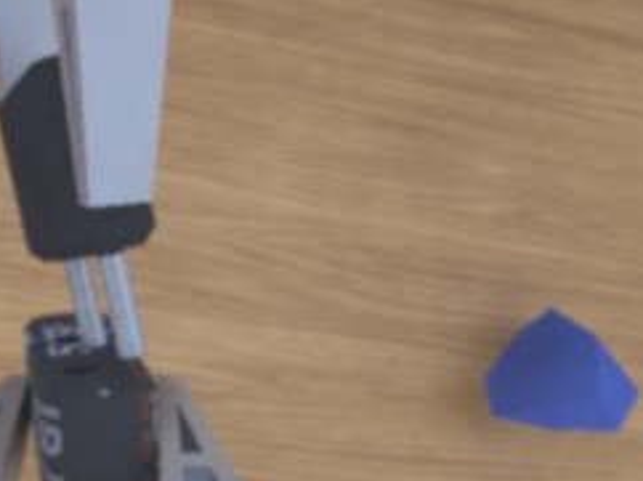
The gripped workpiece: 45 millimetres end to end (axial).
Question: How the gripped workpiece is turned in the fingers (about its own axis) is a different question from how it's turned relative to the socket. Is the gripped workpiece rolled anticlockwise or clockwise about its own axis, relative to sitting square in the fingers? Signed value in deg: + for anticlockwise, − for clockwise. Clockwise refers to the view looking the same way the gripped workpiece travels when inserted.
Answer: 0.5

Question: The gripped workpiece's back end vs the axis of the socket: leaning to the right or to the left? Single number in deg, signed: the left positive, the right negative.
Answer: 9.1

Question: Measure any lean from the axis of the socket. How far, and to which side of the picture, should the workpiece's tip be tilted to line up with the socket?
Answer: 9.1° to the left

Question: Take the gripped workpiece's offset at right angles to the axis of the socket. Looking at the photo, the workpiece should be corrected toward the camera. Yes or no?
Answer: No

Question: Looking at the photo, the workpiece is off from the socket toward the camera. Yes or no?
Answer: Yes

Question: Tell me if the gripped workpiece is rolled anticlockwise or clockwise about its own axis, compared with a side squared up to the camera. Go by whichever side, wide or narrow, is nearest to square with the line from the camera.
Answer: Anticlockwise

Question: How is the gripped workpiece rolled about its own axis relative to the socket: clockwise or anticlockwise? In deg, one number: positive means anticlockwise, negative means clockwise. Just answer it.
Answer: 11.0

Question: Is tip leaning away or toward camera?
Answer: toward

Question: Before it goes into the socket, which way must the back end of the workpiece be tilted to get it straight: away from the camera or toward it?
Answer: The back end must be tilted 7.3° toward the camera.
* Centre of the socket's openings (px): x=74, y=352
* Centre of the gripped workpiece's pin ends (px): x=113, y=351
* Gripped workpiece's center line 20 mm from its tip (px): x=86, y=230
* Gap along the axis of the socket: 0.0021 m
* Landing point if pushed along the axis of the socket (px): x=114, y=364
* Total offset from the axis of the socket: 0.0103 m
